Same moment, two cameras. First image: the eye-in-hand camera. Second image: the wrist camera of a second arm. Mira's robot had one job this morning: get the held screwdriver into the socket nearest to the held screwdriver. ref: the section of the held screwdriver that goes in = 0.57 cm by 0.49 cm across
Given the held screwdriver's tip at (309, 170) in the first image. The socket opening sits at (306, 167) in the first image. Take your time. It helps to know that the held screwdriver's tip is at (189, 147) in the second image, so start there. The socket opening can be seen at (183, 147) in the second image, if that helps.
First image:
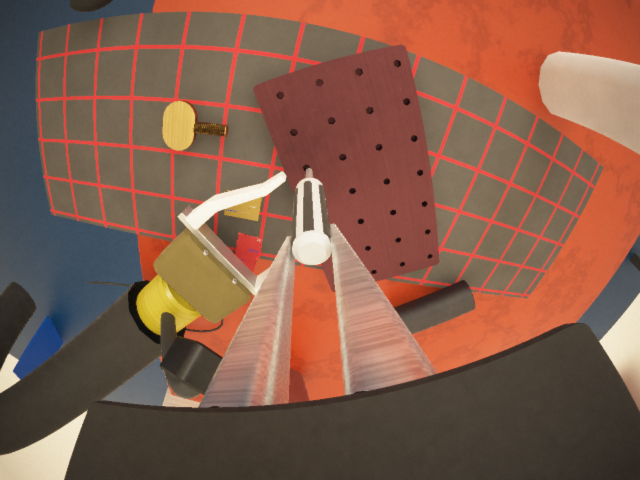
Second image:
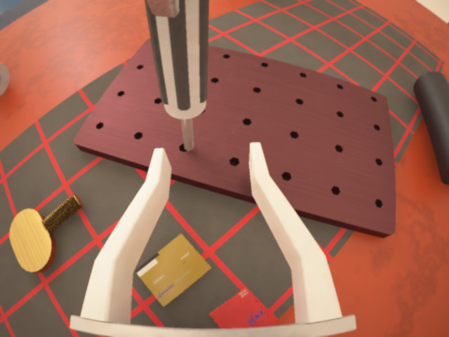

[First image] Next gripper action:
Roll the held screwdriver 16° anticlockwise, as seen from its rear end. Move the held screwdriver 2 mm to the left and 2 mm nearer to the camera. Then guide it straight in.
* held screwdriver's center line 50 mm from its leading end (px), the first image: (310, 198)
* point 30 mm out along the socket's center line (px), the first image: (305, 181)
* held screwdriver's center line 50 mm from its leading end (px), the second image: (183, 83)
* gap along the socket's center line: 0 mm
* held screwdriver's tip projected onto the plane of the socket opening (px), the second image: (189, 147)
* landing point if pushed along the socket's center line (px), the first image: (309, 170)
